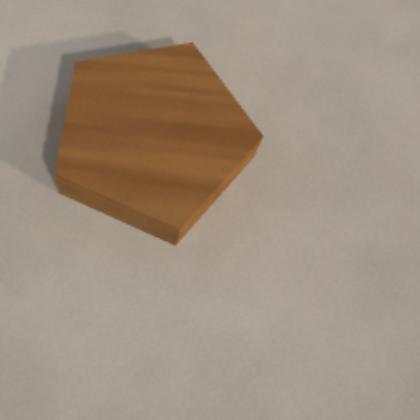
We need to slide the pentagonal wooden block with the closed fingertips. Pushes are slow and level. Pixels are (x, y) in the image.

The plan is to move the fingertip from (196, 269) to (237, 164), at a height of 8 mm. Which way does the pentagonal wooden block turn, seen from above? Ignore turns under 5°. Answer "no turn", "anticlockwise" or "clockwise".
anticlockwise
